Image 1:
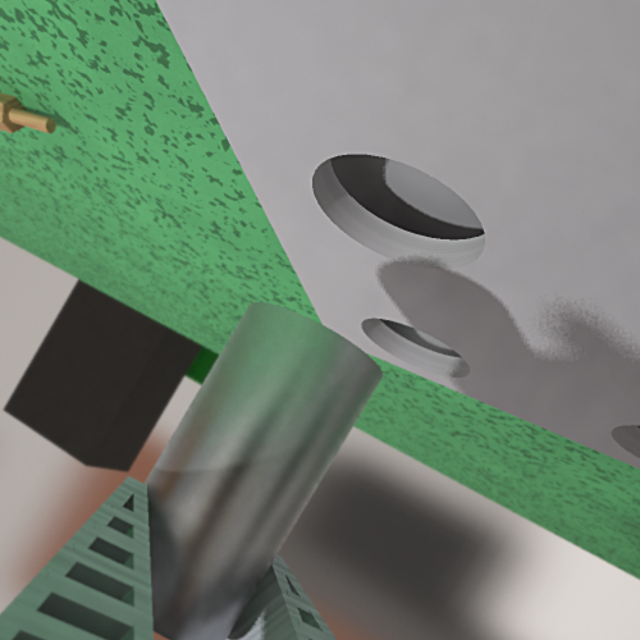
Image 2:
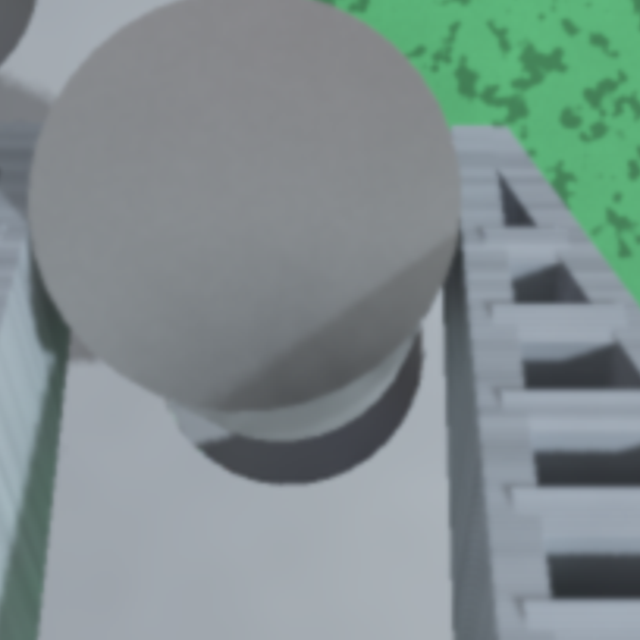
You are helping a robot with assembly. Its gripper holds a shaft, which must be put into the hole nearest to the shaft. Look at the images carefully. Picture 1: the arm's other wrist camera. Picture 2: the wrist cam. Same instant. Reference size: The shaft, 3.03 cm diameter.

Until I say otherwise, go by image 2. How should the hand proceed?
It's lined up and straight, so slide it straight in.
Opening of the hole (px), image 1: (392, 217)
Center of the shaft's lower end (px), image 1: (313, 342)
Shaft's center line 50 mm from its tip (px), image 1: (188, 553)
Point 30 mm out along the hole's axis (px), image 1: (314, 348)
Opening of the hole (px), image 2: (289, 348)
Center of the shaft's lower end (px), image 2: (281, 305)
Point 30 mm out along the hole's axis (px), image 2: (280, 321)
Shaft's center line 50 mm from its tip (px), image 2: (255, 224)
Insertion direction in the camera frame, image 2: [-0.02, 0.19, 0.98]
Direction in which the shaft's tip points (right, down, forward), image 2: [-0.02, 0.19, 0.98]
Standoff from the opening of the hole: 28.7 mm
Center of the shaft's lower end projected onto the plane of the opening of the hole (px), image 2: (289, 333)
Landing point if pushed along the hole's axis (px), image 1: (386, 219)
